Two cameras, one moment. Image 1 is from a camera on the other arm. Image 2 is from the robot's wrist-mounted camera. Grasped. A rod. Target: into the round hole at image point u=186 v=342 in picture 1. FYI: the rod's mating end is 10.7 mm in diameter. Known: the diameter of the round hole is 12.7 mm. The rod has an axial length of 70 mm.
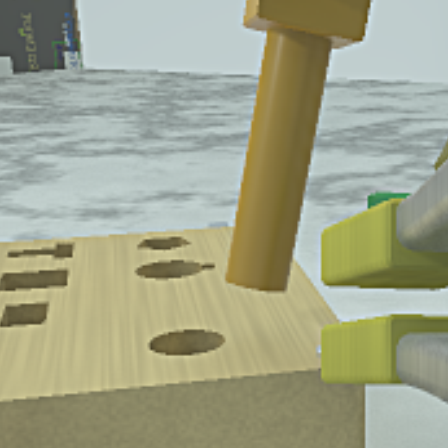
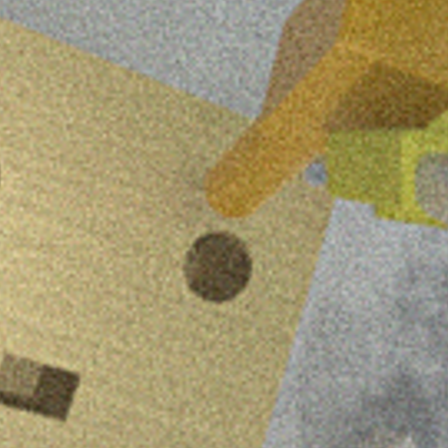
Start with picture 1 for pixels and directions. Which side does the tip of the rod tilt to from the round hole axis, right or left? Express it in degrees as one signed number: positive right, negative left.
-13.4
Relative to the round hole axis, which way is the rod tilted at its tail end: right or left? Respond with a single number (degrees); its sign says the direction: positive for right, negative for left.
13.4
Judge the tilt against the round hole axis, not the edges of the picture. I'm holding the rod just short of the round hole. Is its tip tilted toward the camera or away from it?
Toward the camera.
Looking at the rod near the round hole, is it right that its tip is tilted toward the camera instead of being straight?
Yes
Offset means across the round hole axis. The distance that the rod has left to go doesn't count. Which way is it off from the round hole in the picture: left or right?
Right
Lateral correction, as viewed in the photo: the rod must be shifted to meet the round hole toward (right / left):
Left
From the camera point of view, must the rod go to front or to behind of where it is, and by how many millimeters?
To front, 5 mm
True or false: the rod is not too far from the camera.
False
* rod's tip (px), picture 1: (255, 285)
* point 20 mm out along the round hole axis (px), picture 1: (176, 224)
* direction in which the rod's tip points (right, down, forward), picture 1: [-0.19, 0.96, 0.21]
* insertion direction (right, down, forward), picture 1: [0.02, 0.93, 0.38]
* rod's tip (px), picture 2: (233, 189)
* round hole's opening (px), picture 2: (218, 266)
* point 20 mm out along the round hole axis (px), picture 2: (259, 269)
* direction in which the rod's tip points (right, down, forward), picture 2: [-0.40, 0.35, 0.85]
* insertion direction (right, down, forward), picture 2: [-0.44, 0.09, 0.89]
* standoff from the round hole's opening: 8 mm
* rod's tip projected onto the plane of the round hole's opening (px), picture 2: (219, 191)
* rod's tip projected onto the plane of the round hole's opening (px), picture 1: (258, 327)
